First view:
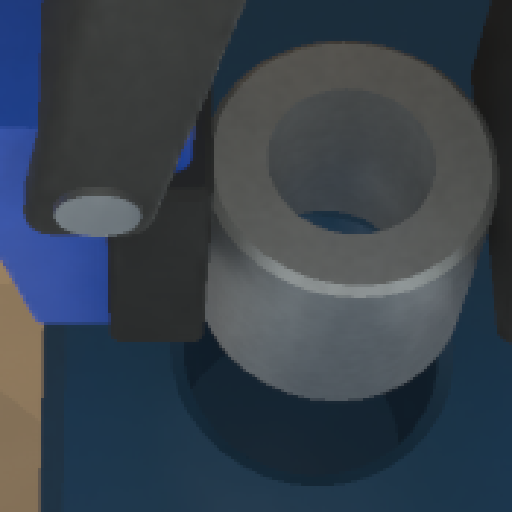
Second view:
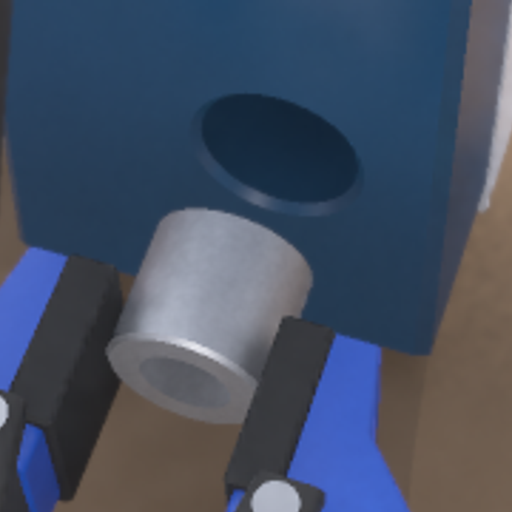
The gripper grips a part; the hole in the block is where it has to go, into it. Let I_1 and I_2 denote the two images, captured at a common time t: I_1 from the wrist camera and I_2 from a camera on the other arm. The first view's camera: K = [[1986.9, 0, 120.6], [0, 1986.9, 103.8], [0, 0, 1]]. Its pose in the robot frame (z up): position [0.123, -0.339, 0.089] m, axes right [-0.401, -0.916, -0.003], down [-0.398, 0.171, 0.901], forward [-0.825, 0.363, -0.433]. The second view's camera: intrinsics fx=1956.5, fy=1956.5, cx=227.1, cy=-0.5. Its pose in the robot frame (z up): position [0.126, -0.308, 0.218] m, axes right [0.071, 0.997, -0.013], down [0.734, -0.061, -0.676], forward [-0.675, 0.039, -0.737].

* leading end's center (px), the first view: [329, 276]
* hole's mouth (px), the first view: [311, 346]
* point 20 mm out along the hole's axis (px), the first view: [336, 246]
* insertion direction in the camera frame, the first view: [0.01, 0.43, 0.90]
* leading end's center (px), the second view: [234, 256]
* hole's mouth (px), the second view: [276, 156]
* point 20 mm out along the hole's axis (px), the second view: [217, 295]
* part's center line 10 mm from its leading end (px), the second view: [203, 335]
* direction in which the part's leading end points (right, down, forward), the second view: [0.33, -0.76, 0.56]
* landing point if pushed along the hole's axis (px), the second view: [276, 155]
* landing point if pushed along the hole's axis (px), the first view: [311, 347]
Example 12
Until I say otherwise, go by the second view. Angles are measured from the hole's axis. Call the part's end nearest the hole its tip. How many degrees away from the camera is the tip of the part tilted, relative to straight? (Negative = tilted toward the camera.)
-5°
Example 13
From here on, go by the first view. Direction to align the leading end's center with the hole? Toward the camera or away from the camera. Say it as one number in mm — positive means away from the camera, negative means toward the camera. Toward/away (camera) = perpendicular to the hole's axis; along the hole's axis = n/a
0.1
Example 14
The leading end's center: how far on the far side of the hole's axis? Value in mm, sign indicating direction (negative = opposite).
-0.1
